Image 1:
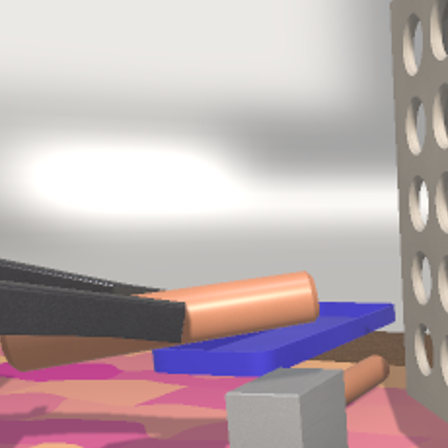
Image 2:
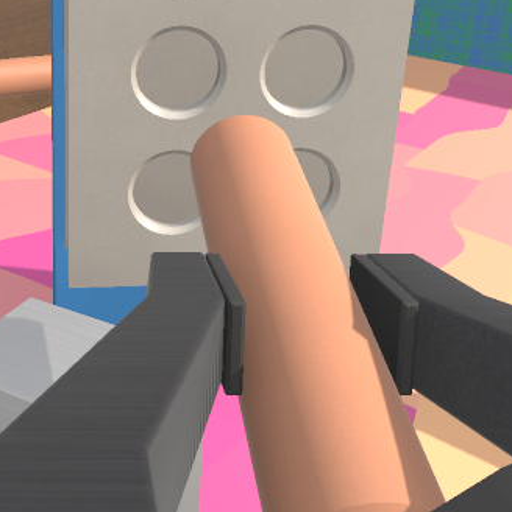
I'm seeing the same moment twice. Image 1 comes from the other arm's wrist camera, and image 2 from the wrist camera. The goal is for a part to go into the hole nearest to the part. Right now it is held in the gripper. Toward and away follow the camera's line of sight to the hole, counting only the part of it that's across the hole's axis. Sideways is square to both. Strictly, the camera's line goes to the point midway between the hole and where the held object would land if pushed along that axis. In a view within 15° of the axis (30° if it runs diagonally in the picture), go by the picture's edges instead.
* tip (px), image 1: (315, 295)
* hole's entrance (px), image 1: (421, 278)
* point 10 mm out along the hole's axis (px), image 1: (396, 279)
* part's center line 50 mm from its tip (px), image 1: (160, 319)
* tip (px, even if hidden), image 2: (239, 156)
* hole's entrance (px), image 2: (179, 73)
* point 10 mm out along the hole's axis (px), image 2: (186, 86)
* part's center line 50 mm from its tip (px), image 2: (292, 323)
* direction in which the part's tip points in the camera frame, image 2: [-0.02, -0.47, 0.88]
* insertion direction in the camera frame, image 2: [-0.09, -0.38, 0.92]
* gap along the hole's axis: 42 mm
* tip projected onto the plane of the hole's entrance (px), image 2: (199, 88)
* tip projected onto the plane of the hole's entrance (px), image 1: (425, 288)
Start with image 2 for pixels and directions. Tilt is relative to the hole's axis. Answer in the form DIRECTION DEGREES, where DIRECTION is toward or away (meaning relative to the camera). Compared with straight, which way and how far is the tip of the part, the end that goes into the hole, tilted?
toward 3
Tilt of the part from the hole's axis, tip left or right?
right
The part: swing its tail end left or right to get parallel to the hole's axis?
right
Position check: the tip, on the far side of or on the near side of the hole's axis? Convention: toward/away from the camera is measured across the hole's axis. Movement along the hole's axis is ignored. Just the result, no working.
far side
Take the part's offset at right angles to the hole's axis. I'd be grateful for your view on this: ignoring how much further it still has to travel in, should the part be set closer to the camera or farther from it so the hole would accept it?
closer
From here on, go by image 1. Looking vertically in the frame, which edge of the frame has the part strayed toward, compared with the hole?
The bottom edge
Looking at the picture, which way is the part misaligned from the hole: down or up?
Down
